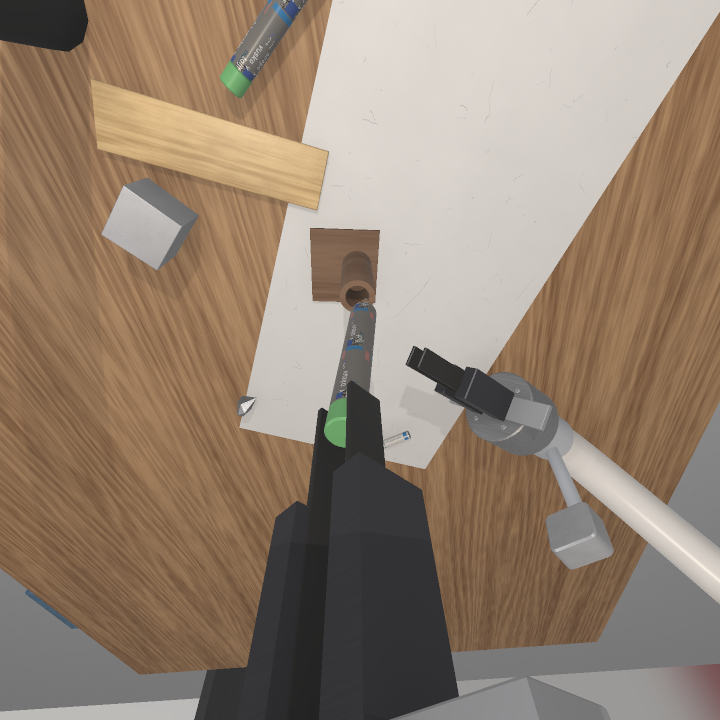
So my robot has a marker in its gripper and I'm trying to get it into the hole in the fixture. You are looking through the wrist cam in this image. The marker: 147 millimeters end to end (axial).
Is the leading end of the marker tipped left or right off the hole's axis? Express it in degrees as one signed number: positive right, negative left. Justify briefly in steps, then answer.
Leading end at (365, 299)
50 mm back along its center line: (361, 329)
If it were straight, that would be at (367, 331)
The difference has a component of 6.8 px left
At about 1.52 px/mm, that's 6.8 / 1.52 = 4.5 mm
Its rear end leans asin(4.5 / 50) = 5° that way, so its leading end points right
Final answer: 5
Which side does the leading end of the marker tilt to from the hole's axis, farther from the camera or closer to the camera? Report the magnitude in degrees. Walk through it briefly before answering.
If it were straight, the marker would be seen about 25° from end-on
It's seen about 24° from end-on
Its rear end leans 25 - 24 = 1° closer to the camera, so its leading end points farther from the camera
Final answer: 1 deg farther
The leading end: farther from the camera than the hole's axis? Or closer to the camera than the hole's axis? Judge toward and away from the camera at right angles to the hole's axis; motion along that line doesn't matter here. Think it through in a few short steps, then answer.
Leading end at (365, 299), hole at (357, 297)
Gap along the axis ≈ 10.7 mm
Pushed straight in, it lands at (365, 293)
Its miss has a component of 3.2 px closer to the camera
Scale that way ≈ 1.17 px/mm
Offset = 3.2 / 1.17 = 2.7 mm
Final answer: Closer
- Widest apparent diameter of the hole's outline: 24 px
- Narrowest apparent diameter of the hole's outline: 22 px
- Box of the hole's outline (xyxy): [345, 285, 369, 307]
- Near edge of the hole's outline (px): (356, 285)
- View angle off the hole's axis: 24 deg
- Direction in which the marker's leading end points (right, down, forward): [0.08, -0.54, 0.84]
